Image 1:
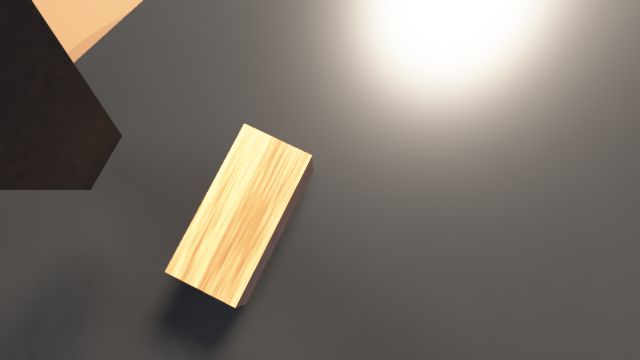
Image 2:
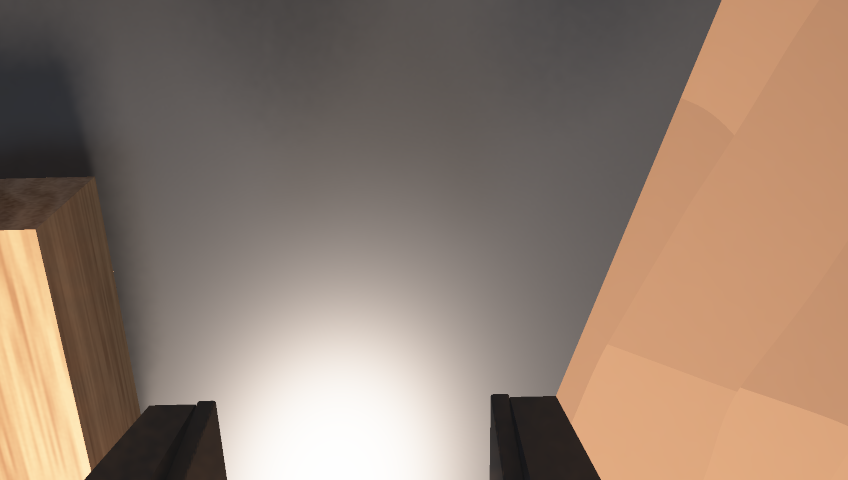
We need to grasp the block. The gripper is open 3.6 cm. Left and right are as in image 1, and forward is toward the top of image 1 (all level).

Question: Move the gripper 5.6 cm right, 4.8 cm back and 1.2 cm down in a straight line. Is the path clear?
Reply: Yes
